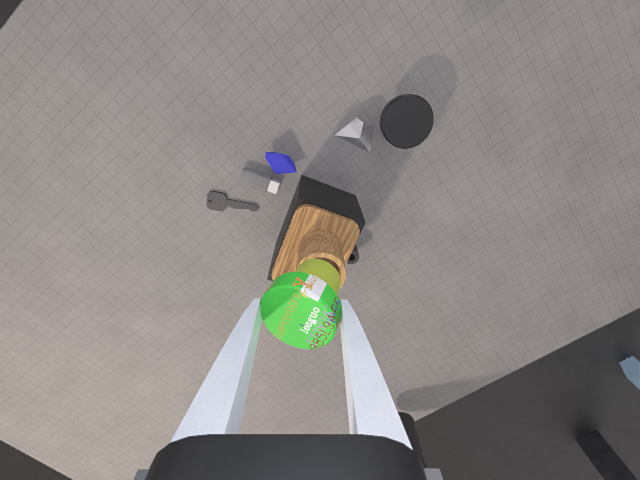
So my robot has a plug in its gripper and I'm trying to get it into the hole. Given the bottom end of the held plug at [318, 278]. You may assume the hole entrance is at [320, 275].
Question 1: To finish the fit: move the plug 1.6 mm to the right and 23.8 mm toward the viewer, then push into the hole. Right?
No. That move goes the wrong way. Swing the plug's tail end 19° to the right and 5° toward the viewer, pivoting on its leading end. Shift the plug 1.6 mm to the right and 23.8 mm away from the viewer. Then guide it straight in.
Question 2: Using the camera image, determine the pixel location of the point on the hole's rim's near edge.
[320, 257]
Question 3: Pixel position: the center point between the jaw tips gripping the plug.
[300, 308]
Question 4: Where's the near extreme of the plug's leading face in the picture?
[317, 258]
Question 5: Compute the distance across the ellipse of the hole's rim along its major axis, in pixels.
40 px
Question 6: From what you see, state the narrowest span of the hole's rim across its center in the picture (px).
35 px
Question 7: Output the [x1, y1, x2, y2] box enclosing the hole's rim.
[300, 257, 340, 292]
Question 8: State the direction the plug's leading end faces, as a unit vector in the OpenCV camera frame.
[0.30, -0.47, 0.83]
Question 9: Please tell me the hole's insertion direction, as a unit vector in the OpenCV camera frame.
[-0.01, -0.42, 0.91]
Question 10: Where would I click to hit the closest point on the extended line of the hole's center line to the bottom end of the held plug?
[322, 312]
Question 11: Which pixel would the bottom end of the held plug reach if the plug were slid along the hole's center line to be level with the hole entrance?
[317, 245]
